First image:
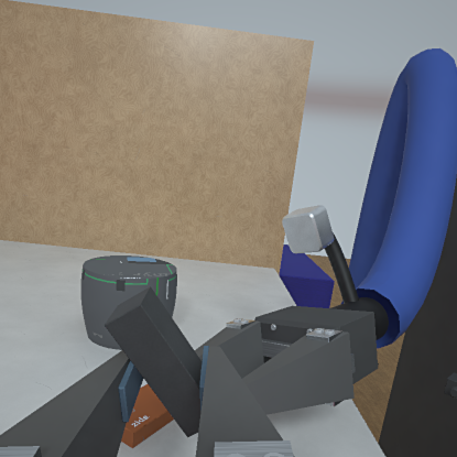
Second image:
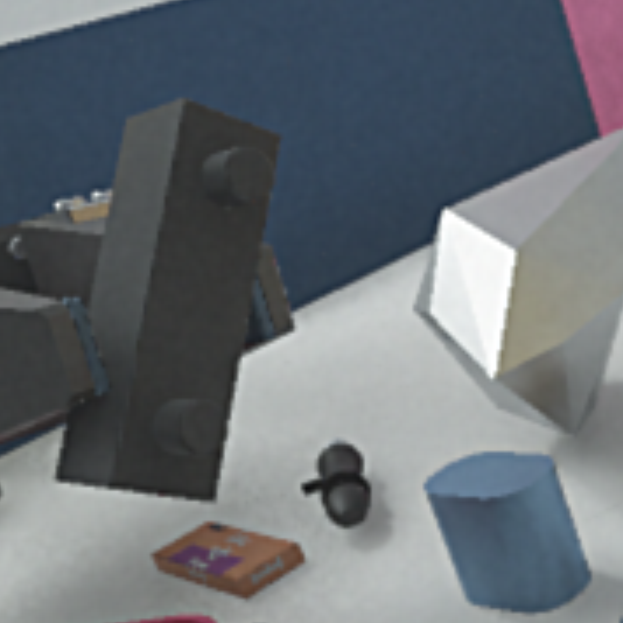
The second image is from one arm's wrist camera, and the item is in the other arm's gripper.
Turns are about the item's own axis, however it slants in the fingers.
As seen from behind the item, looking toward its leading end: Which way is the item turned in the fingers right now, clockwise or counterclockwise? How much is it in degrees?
29.3° counterclockwise
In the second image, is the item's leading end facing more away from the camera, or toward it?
toward
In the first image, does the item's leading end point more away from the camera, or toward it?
away
